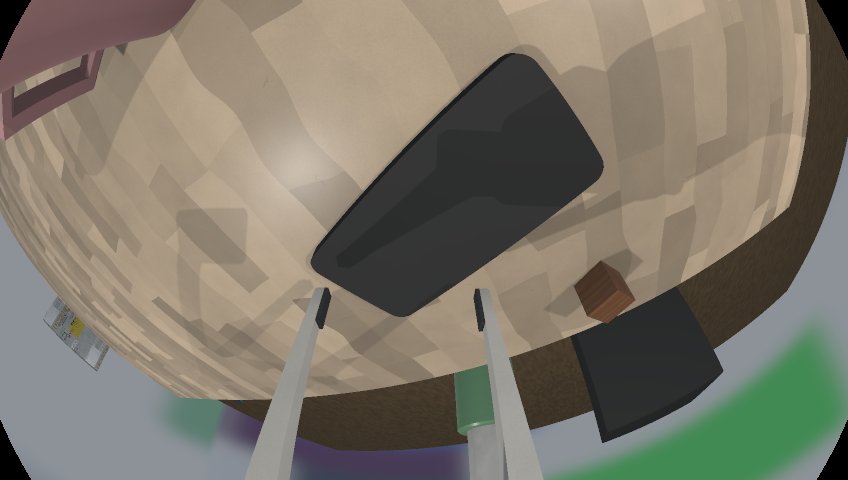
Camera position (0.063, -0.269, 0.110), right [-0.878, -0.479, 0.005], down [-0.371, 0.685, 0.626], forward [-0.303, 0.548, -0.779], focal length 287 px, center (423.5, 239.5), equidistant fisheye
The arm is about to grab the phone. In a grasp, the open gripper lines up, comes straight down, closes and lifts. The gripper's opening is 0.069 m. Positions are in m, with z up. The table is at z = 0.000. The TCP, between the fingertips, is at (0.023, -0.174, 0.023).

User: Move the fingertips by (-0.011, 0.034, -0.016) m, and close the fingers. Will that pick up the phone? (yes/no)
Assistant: no

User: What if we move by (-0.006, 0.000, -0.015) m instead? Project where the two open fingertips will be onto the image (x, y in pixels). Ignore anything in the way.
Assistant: (346, 274) and (479, 274)

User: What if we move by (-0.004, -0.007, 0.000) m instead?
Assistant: (341, 285) and (489, 286)

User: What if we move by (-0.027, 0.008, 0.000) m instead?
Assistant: (374, 317) and (505, 315)

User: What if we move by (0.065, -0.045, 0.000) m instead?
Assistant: (214, 162) and (386, 146)

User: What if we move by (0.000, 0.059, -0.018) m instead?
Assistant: (314, 320) and (416, 323)
